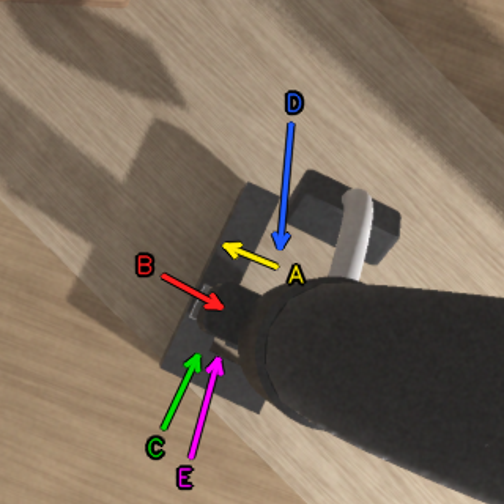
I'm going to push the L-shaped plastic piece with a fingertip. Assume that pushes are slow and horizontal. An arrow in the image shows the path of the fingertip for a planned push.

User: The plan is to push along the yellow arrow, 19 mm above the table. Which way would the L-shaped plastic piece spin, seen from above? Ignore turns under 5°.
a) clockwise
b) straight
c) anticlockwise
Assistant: c

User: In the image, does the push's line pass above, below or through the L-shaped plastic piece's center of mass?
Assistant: Above it

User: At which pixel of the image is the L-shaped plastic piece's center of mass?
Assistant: (221, 308)

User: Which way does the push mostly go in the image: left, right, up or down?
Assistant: left

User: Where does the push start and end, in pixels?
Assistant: From (276, 266) to (226, 245)
